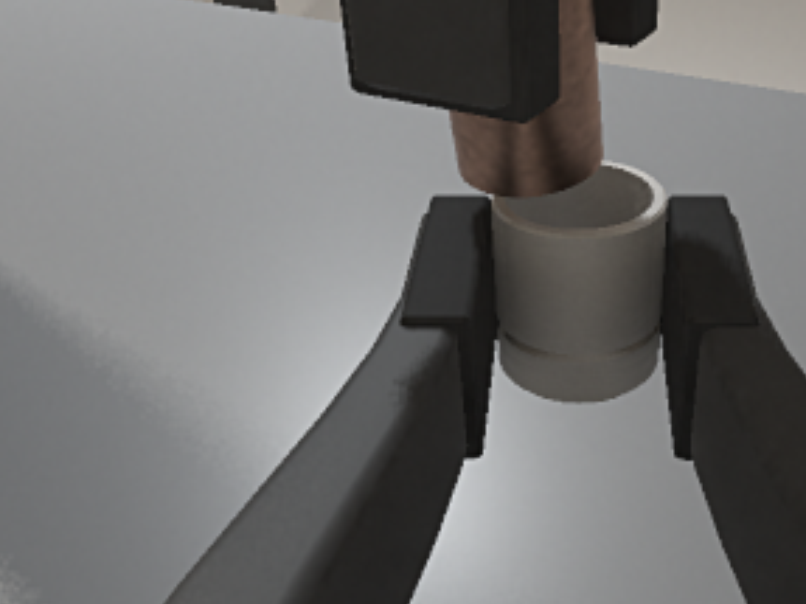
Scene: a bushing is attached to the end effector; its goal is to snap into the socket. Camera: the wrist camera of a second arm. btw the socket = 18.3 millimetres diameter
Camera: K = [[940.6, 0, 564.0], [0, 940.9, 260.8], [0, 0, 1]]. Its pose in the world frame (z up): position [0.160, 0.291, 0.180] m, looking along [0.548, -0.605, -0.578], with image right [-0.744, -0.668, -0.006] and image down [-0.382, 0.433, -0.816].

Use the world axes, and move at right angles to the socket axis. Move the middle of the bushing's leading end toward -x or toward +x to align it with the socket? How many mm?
3.5 mm -x

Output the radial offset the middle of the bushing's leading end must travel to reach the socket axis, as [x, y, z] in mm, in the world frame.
[-3.5, -4.6, -0.1]

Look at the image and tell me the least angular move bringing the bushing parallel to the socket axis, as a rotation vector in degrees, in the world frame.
[7, 1, 0]

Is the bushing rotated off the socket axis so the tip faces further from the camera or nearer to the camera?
Further

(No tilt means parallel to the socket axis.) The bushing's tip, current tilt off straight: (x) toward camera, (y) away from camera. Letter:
y

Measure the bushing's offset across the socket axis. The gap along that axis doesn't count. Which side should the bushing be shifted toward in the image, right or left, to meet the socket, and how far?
Right, 5.7 mm

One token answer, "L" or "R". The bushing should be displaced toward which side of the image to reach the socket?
R

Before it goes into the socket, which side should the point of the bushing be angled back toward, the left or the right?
It should be angled back toward the left.
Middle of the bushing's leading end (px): [530, 158]
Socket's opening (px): [578, 193]
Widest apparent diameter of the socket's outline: 150 px
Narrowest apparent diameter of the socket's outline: 66 px
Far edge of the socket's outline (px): [577, 163]
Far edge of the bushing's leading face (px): [531, 124]
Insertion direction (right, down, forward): [0.01, 0.86, 0.50]
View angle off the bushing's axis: 60 degrees
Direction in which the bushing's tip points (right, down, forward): [0.08, 0.80, 0.59]
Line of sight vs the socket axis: 64 degrees
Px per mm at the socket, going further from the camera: 3.6
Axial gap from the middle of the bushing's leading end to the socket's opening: 5.2 mm
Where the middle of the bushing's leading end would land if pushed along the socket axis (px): [531, 198]
